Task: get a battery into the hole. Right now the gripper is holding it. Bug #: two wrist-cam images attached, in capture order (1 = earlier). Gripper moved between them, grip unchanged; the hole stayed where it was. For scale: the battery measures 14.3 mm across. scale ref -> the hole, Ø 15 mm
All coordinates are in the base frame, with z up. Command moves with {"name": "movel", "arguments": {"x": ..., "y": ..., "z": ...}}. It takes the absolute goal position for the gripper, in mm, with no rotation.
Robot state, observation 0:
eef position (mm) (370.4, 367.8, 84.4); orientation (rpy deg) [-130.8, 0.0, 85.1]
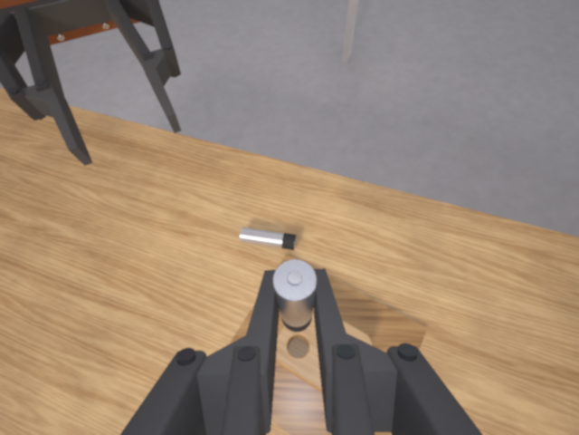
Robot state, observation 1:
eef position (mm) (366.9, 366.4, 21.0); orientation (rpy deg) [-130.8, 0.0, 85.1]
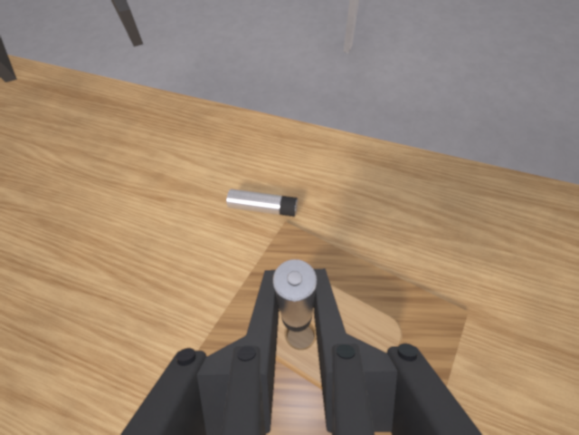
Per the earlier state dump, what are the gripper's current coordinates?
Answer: (366.9, 366.4, 21.0)

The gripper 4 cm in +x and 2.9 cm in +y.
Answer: {"name": "movel", "arguments": {"x": 406.9, "y": 395.4, "z": 21.0}}
